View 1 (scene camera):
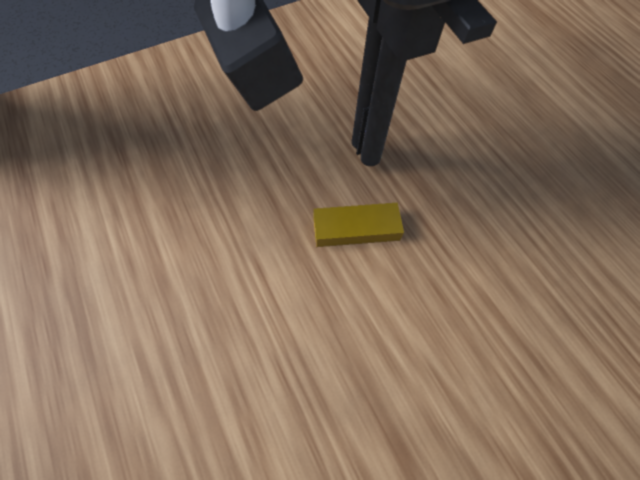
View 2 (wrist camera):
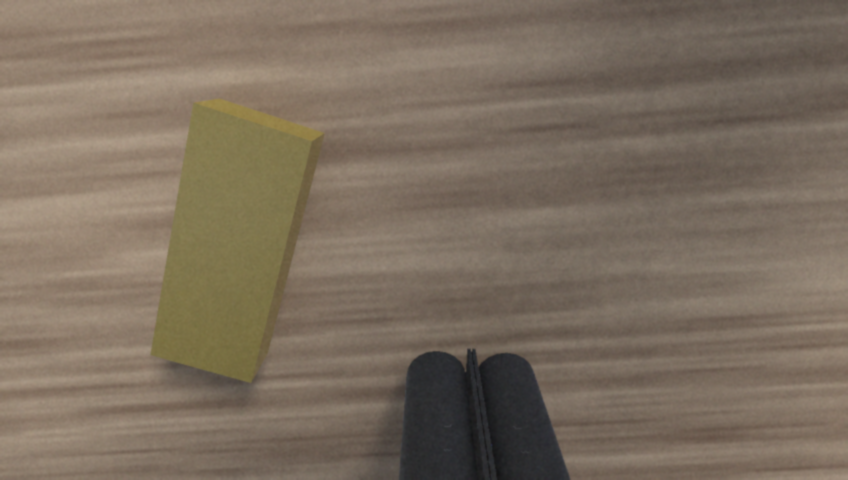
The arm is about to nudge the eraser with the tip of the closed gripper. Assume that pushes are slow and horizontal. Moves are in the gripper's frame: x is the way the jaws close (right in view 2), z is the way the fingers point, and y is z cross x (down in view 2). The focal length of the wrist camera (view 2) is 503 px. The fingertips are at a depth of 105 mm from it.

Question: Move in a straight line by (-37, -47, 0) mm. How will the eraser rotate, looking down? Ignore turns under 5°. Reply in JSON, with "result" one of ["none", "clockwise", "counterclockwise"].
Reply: {"result": "counterclockwise"}
